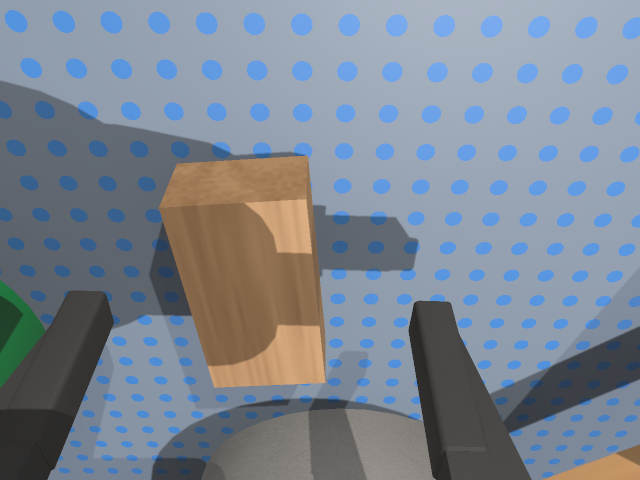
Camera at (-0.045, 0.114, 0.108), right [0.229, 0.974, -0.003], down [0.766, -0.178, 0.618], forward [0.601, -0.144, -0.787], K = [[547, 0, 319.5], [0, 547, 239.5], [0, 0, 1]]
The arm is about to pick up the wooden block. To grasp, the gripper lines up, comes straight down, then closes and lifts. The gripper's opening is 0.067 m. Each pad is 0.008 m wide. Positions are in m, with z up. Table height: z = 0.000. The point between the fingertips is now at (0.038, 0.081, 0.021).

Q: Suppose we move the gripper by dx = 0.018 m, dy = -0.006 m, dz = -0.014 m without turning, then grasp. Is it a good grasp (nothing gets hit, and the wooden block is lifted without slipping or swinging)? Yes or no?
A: Yes

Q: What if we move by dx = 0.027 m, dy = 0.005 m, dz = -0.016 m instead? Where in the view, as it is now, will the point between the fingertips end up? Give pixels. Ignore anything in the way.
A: (314, 335)

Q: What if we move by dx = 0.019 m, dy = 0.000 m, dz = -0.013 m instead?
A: (287, 325)
